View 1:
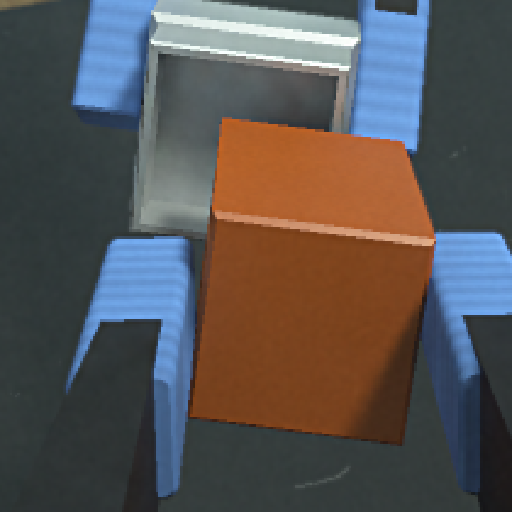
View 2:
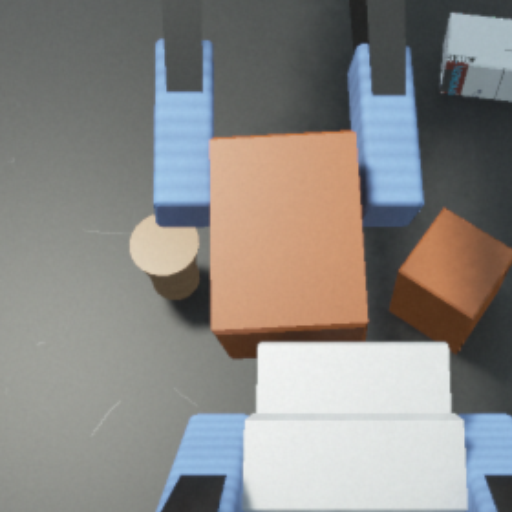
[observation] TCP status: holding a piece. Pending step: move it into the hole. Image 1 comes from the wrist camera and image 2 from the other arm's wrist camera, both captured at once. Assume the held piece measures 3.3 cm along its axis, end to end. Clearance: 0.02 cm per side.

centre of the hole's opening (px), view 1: [238, 151]
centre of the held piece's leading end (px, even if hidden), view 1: [300, 213]
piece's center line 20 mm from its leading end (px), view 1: [304, 279]
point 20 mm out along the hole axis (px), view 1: [226, 204]
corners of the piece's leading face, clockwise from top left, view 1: [226, 121], [397, 143], [372, 303], [204, 282]
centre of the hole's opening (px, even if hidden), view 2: [351, 356]
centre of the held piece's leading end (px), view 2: [293, 344]
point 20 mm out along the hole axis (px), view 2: [350, 235]
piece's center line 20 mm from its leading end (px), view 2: [289, 229]
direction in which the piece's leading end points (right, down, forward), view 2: [0.05, 0.94, -0.33]
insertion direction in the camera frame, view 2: [0.00, 0.95, -0.32]
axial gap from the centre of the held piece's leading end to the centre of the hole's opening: 3 mm
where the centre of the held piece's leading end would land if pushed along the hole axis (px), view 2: [293, 362]
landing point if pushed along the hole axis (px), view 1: [300, 205]
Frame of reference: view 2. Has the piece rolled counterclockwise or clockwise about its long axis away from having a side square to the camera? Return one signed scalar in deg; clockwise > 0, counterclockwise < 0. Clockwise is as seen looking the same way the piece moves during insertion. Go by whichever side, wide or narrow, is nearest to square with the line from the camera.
2.5
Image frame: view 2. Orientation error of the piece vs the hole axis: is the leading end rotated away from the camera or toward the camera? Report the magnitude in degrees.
0.5° toward
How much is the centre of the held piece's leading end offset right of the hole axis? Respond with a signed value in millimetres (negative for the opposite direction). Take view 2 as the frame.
-9
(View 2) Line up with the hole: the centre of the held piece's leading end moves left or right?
right
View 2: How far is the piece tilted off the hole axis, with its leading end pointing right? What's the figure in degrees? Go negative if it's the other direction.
2.8
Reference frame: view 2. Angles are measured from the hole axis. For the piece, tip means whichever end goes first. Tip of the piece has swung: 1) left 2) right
2
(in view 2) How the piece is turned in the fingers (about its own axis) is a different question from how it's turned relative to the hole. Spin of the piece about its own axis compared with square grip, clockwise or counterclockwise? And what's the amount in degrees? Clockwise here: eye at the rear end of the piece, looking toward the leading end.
8.9° clockwise
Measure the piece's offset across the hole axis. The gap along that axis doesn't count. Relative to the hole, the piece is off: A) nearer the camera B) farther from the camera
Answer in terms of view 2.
B
